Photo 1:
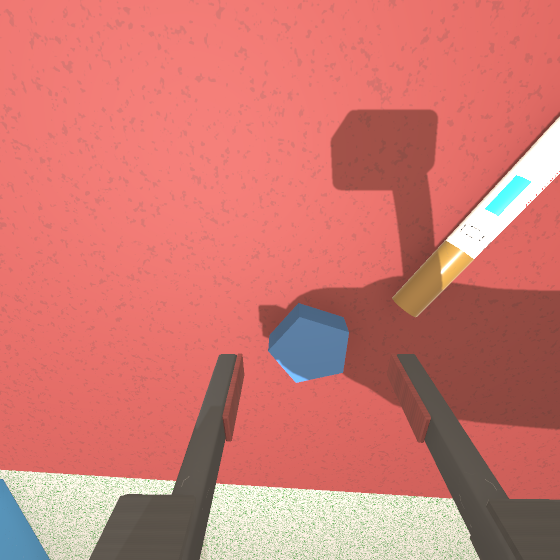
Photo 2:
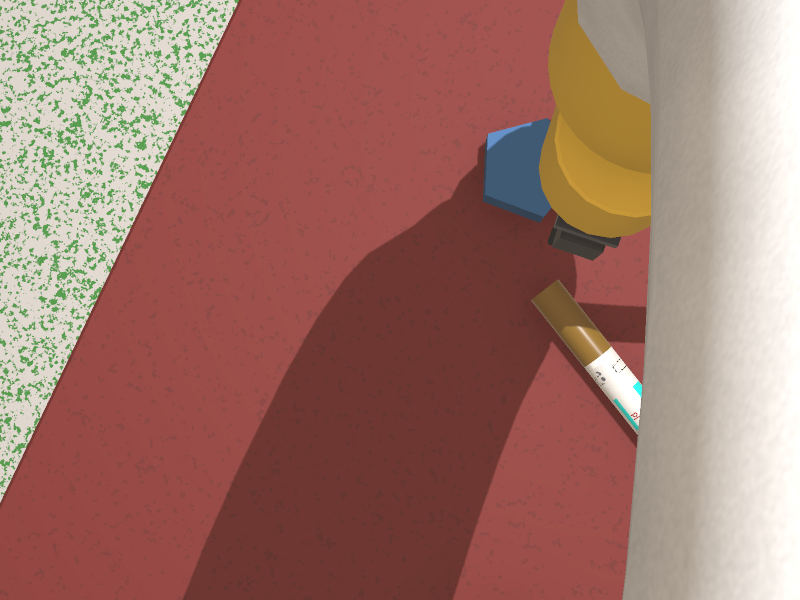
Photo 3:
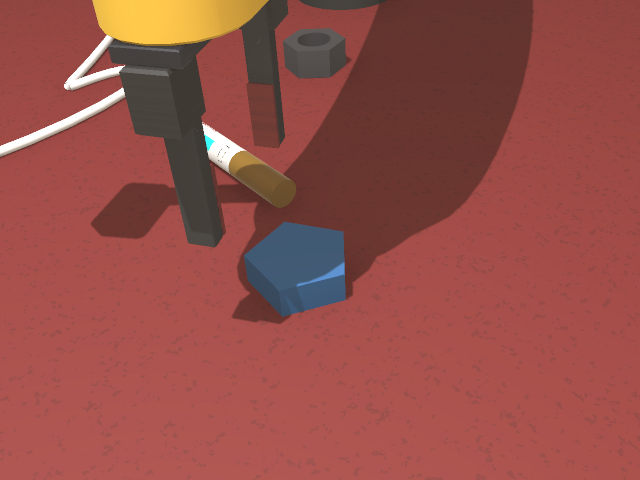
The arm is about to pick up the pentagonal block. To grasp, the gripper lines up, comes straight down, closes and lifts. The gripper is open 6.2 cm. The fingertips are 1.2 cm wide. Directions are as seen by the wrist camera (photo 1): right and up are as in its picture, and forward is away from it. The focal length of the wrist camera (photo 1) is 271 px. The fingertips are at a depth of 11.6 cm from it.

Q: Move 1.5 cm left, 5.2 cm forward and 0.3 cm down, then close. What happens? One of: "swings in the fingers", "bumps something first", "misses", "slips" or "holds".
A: bumps something first

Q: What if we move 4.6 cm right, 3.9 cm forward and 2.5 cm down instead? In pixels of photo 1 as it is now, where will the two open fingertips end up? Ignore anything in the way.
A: [331, 385] and [441, 386]

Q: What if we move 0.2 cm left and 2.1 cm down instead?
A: [239, 413] and [384, 413]

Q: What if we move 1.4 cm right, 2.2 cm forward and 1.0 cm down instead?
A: [275, 370] and [398, 370]
